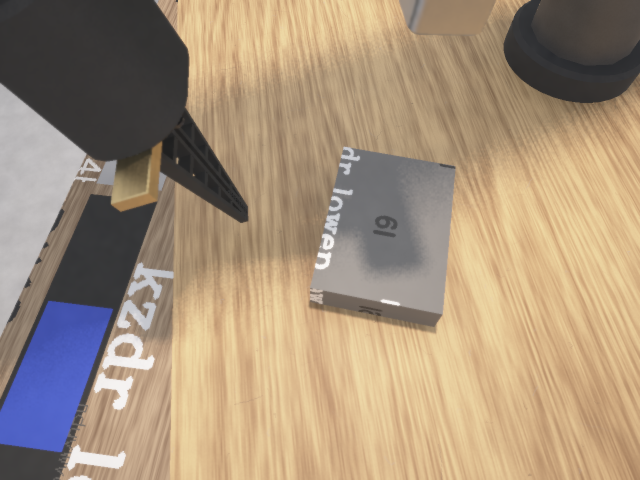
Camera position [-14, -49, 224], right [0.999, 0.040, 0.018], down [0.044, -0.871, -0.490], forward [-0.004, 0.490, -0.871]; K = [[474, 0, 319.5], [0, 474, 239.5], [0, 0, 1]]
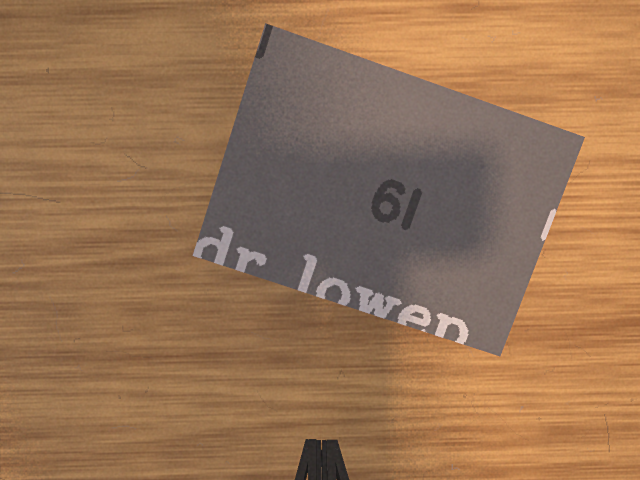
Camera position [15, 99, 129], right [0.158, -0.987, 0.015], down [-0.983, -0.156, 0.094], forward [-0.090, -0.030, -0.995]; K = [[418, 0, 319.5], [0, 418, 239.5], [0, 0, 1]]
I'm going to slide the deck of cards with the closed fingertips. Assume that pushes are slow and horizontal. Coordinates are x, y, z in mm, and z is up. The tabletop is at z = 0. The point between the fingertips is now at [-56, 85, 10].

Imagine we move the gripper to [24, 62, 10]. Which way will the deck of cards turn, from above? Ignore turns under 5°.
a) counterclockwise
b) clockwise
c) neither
a
